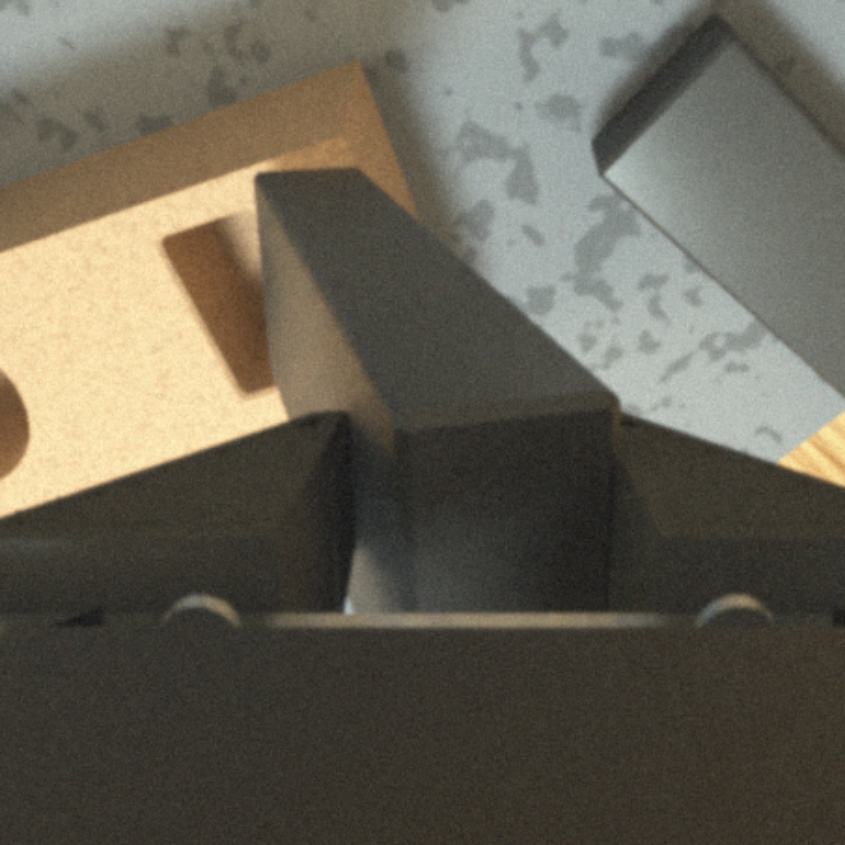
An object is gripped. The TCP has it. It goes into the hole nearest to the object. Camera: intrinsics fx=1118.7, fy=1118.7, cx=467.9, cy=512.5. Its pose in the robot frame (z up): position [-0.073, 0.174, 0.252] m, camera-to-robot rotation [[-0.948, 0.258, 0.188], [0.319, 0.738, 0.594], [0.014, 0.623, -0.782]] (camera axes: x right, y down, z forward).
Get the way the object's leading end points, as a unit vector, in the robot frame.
[0.30, 0.12, -0.95]

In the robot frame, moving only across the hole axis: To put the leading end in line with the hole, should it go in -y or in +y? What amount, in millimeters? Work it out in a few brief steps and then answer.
Move right ≈ -10.9 mm, along [-0.80, 0.60, 0.00]
Move away from the camera ≈ 19.5 mm, along [0.60, 0.80, 0.00]
y: -10.9 × 0.6 + 19.5 × 0.8 = 9.1 mm
=> +y, 9.1 mm

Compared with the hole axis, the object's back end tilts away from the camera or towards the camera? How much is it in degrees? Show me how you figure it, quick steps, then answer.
Leading end at [314, 273]
50 mm back along its center line: [361, 351]
If it were straight, that would be at [283, 422]
The difference has a component of 78.6 px towards the camera
At about 5.61 px/mm, that's 78.6 / 5.61 = 14.0 mm
Its back end leans asin(14.0 / 50) = 16° that way, so its leading end points away from the camera
=> towards, 16 deg

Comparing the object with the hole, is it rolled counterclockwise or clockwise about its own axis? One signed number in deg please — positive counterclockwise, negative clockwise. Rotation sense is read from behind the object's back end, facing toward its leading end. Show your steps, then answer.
Across its leading end, its midline runs from [268, 276] to [360, 269]
Matched to the hole, that would run from [272, 292] to [356, 254]
So it's rolled about 20° clockwise
=> -20

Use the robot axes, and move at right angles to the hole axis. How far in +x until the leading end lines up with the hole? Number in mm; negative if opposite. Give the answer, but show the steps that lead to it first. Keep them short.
Move right ≈ -10.9 mm, along [-0.80, 0.60, 0.00]
Move away from the camera ≈ 19.5 mm, along [0.60, 0.80, 0.00]
x: -10.9 × -0.8 + 19.5 × 0.6 = 20.4 mm
=> 20.4

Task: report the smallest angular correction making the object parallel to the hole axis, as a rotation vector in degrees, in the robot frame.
[-7, 18, 0]

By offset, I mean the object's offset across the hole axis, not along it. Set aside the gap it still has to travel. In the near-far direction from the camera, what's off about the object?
It's too near the camera.

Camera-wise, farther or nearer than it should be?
Nearer

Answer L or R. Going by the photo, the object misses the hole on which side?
R

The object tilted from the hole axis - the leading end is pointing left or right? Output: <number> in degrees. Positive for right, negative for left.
-10

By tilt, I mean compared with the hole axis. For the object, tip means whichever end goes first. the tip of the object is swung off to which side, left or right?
left
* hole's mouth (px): [246, 309]
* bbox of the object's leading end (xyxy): [258, 172, 365, 368]
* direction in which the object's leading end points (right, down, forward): [-0.26, -0.42, 0.87]
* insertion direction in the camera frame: [-0.01, -0.62, 0.78]
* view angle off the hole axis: 30 deg
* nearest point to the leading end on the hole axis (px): [236, 344]
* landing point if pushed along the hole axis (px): [321, 240]
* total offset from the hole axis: 22.4 mm
